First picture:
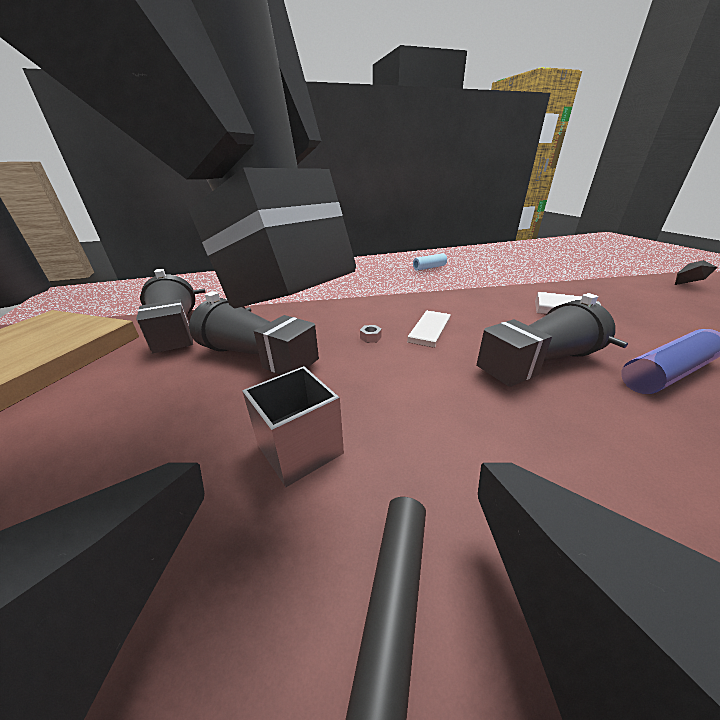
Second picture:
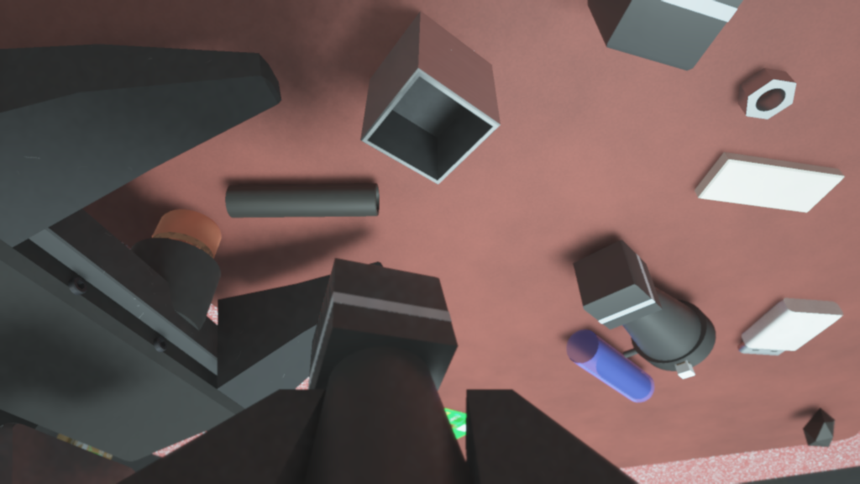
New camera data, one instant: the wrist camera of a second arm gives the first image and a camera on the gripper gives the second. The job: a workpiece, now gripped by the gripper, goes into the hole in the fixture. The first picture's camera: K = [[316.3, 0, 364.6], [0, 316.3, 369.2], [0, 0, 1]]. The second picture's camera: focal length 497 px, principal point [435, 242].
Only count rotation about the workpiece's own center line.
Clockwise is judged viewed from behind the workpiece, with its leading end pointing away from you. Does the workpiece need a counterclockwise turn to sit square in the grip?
Yes
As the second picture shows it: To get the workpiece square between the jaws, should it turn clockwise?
No
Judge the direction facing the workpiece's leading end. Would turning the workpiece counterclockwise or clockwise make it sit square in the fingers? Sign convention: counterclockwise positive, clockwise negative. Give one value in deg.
-19
